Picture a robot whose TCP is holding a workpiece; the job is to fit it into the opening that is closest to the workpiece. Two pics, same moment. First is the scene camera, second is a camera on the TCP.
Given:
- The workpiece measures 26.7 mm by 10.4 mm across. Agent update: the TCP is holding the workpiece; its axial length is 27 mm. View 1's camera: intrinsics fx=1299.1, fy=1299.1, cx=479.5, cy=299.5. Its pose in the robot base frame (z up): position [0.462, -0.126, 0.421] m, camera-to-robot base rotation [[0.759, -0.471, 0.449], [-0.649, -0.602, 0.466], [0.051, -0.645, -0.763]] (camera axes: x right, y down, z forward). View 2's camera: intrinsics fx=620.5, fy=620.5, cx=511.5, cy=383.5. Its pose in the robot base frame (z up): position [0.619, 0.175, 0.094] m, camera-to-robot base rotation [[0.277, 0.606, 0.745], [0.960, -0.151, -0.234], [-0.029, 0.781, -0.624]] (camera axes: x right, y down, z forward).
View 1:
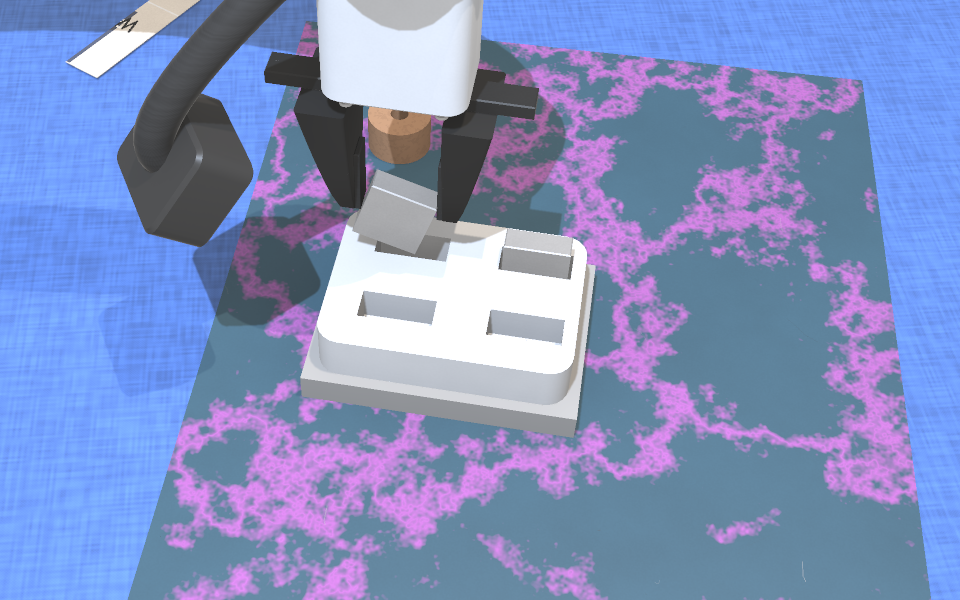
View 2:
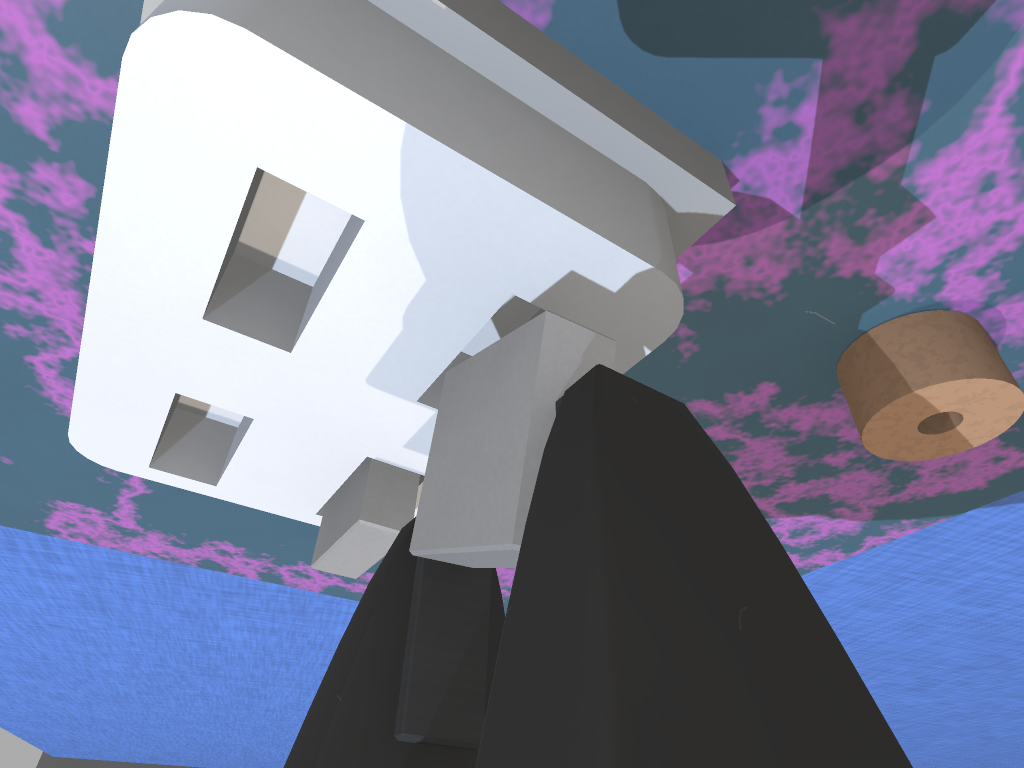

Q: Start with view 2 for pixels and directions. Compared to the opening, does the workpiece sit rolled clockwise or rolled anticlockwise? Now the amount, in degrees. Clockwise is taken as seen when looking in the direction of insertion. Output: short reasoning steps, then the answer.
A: Across its leading end, its midline runs from (493, 343) to (551, 366)
Matched to the opening, that would run from (493, 343) to (551, 366)
So it's rolled about 0°
Answer: 0°

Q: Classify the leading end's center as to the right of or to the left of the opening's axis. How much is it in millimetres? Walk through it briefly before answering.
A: Leading end at (522, 355), opening at (495, 369)
Gap along the axis ≈ 6.0 mm
Pushed straight in, it lands at (523, 323)
Its miss has a component of 25.6 px to the right
Scale that way ≈ 6.76 px/mm
Offset = 25.6 / 6.76 = 3.8 mm
Answer: 3.8 mm right

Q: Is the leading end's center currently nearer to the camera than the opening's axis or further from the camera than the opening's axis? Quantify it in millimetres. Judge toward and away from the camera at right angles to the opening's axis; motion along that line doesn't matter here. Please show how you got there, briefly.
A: View 2: leading end at (522, 355), opening at (495, 369)
View 1: leading end at (385, 234), opening at (412, 244)
Let g be the gap along the axis, d the offset away from view 2's camera, and s the offset to the right in view 2
s ≈ 3.8 mm
In view 2 it looks -2.1 mm out along the axis: 0.77 g + 0.64 d - 0.02 s = -2.1
In view 1 it looks -11.0 mm across the axis (right is positive): 0.93 d - 0.36 s = -11.0
Solving: g = 6.0 mm, d = -10.4 mm
Answer: 10.4 mm nearer

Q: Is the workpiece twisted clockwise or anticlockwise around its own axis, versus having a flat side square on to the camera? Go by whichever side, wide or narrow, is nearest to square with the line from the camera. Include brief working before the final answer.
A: Across its leading end, its midline runs from (493, 343) to (551, 366)
Square to the camera, that would run from (488, 350) to (557, 360)
So it's rolled about 29° clockwise
Answer: clockwise

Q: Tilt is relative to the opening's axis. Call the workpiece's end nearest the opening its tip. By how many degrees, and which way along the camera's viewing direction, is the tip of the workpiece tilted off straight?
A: 17° toward the camera

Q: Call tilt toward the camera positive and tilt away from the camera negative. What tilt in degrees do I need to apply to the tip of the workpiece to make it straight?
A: -17°

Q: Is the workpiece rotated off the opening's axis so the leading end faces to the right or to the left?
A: right

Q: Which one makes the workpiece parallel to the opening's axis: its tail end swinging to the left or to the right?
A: right
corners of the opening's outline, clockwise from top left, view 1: (380, 228), (451, 238), (446, 261), (374, 251)
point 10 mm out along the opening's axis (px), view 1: (413, 228)
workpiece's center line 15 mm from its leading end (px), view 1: (397, 210)
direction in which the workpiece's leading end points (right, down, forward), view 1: [-0.36, 0.61, 0.71]
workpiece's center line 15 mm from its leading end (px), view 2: (506, 462)
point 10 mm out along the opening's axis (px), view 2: (492, 422)
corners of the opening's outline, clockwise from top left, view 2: (512, 293), (588, 331), (483, 427), (416, 401)
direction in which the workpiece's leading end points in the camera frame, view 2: [0.15, -0.92, 0.37]
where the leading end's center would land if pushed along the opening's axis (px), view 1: (385, 244)

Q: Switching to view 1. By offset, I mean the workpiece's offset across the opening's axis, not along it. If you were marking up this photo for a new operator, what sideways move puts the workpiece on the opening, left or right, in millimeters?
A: Right, 11.0 mm

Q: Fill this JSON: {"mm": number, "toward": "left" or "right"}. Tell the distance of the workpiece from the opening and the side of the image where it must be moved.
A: {"mm": 11.0, "toward": "right"}
